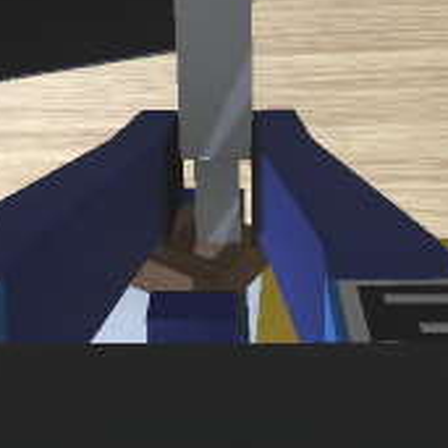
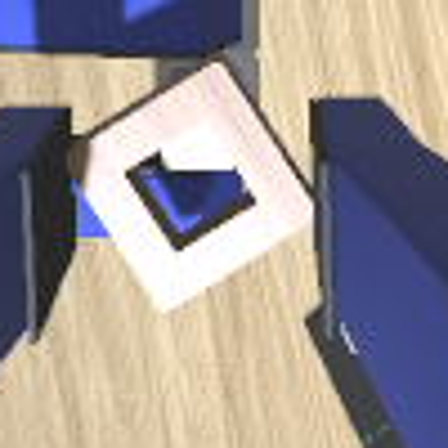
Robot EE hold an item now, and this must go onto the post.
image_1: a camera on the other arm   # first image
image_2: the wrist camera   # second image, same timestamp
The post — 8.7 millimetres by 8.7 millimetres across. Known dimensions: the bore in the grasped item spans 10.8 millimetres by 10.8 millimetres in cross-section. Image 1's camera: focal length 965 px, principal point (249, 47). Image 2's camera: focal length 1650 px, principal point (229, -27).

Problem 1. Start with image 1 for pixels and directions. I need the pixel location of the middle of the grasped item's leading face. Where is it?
(199, 240)
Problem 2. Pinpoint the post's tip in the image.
(218, 229)
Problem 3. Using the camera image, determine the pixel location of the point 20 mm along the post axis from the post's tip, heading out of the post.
(220, 309)
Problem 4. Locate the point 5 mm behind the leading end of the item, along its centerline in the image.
(200, 261)
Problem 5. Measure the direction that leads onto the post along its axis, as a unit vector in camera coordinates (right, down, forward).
[0.00, -0.91, -0.41]
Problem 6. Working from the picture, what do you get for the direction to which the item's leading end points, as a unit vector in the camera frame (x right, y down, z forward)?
[0.00, -0.91, -0.41]
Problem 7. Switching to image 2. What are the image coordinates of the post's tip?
(201, 133)
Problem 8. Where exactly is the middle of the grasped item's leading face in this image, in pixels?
(193, 170)
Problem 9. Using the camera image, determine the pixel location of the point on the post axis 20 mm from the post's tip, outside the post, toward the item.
(194, 172)
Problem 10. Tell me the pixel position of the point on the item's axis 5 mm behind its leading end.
(191, 180)
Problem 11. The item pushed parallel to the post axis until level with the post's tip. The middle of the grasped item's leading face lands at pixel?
(194, 166)
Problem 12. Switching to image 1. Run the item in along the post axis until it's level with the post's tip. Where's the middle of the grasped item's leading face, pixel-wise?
(199, 232)
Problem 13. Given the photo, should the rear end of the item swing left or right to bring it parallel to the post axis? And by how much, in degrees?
0°
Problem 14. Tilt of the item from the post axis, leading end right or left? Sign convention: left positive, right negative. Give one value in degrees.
0
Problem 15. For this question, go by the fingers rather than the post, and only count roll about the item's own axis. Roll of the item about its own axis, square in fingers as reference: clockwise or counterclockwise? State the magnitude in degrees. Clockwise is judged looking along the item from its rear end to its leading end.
31° counterclockwise
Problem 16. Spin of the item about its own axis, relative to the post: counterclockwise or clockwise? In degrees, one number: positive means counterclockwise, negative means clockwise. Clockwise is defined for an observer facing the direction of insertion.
33
